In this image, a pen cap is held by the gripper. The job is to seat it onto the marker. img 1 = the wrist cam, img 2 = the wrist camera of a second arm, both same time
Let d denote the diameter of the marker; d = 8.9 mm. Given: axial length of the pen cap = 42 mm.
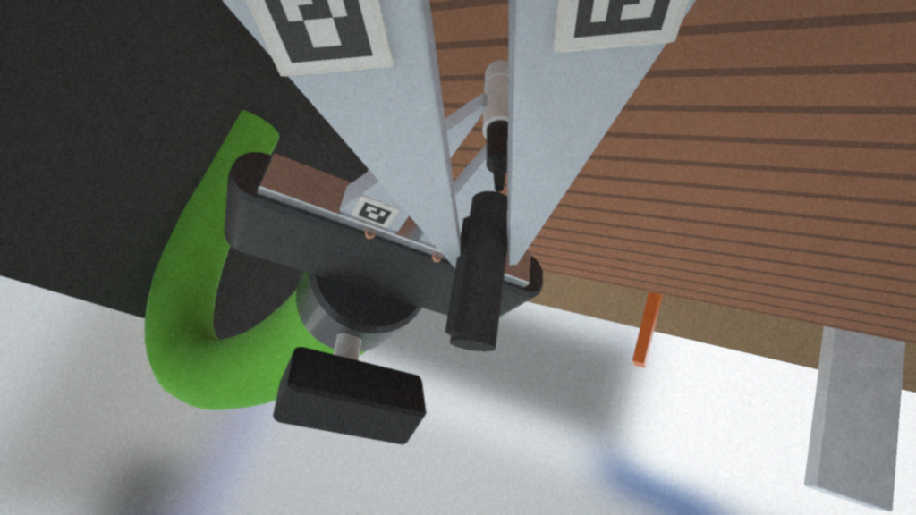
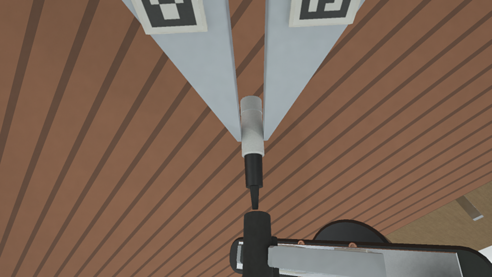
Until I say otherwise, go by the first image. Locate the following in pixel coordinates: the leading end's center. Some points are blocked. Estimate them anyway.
[492, 201]

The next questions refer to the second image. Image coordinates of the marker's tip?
[255, 209]

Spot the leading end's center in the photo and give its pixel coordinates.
[257, 215]

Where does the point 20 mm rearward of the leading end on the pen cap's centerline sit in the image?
[257, 266]

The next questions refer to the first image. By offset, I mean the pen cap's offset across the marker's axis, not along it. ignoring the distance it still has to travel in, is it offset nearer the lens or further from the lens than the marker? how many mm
further from the lens, 1.9 mm

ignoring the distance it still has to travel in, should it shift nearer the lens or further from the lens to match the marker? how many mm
nearer the lens, 1.9 mm

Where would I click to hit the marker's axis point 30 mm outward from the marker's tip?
[497, 275]

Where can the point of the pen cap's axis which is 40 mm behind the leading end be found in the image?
[473, 339]

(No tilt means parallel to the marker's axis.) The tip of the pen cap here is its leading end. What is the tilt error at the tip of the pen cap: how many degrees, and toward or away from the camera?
14° toward the camera

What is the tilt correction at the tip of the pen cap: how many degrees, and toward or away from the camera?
14° away from the camera

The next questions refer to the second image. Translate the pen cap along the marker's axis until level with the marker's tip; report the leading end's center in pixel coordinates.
[256, 208]

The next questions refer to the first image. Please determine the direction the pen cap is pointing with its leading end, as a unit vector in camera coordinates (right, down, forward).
[0.15, -0.91, 0.38]

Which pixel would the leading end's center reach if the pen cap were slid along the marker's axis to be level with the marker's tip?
[492, 193]

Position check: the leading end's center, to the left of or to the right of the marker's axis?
Left

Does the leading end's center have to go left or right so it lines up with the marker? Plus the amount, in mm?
Right, 1.9 mm

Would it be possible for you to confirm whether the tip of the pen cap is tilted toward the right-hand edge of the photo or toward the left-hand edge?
It is tilted toward the right-hand edge.

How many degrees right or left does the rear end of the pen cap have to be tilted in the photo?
5° right.

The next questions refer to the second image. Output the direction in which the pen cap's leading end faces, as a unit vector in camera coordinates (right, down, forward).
[0.02, -0.78, 0.63]

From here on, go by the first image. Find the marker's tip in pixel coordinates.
[499, 188]

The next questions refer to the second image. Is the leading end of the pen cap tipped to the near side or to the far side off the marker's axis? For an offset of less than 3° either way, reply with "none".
Far side

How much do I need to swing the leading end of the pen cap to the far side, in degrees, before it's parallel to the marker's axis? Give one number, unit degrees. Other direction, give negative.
-15

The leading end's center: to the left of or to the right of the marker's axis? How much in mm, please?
Right, 0.7 mm
